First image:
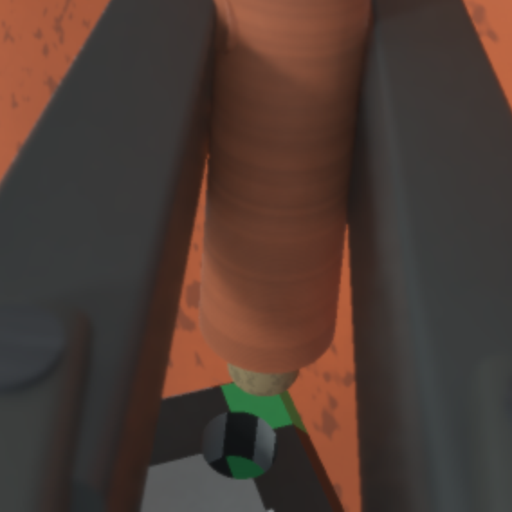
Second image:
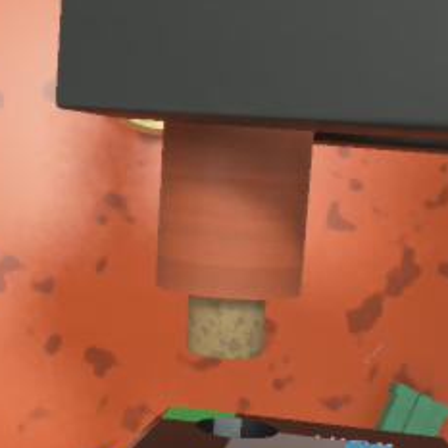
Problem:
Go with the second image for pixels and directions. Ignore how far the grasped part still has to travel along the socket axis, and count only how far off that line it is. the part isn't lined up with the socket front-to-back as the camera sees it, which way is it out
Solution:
back, away from the camera
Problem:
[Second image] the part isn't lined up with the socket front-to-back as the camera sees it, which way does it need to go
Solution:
forward, toward the camera
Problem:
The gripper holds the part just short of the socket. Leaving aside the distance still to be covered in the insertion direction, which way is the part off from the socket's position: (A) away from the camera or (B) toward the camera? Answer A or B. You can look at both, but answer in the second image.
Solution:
A
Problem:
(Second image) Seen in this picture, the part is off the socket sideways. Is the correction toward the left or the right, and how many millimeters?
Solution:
Toward the right, 2 mm
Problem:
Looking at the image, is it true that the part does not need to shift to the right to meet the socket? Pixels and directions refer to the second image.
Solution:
No
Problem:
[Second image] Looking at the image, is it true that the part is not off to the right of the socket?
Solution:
Yes
